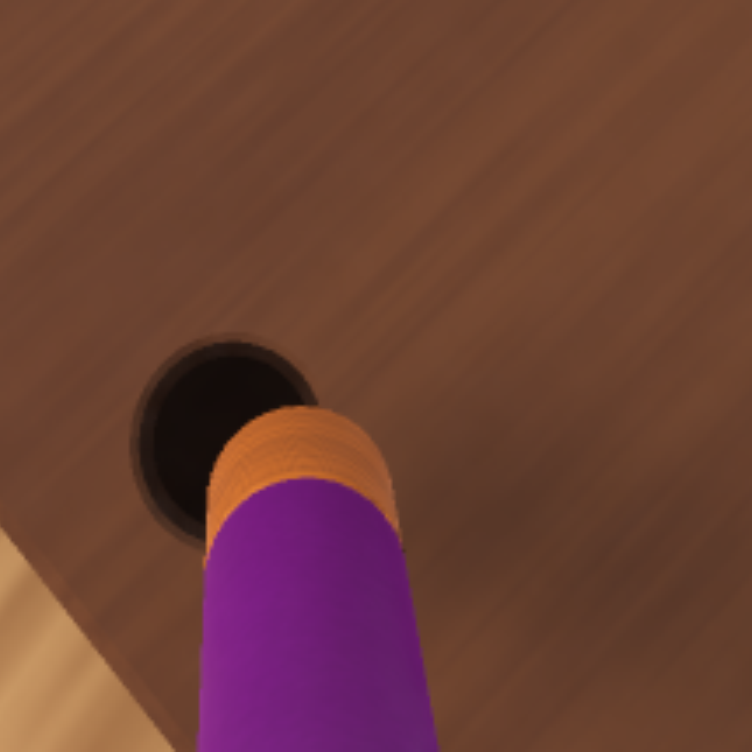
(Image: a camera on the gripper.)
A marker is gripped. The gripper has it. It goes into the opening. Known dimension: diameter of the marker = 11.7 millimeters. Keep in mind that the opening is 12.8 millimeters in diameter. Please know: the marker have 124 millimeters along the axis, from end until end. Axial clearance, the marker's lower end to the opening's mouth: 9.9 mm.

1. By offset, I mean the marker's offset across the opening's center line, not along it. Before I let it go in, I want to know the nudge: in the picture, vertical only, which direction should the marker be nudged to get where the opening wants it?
Up
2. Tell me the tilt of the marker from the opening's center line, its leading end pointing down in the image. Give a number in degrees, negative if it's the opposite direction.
-20
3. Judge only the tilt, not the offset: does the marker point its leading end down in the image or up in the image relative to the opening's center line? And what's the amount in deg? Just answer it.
20° up
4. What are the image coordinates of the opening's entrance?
[232, 441]
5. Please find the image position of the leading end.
[299, 494]
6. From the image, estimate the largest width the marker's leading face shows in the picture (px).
156
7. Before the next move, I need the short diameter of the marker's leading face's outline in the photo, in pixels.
151
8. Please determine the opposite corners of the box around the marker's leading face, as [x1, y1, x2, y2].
[224, 417, 375, 572]
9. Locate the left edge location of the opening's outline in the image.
[138, 441]
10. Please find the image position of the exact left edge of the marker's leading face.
[223, 494]
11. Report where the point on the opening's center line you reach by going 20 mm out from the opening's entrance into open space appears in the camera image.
[231, 441]
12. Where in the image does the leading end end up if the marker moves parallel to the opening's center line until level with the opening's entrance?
[295, 491]
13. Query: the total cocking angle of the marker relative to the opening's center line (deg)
20
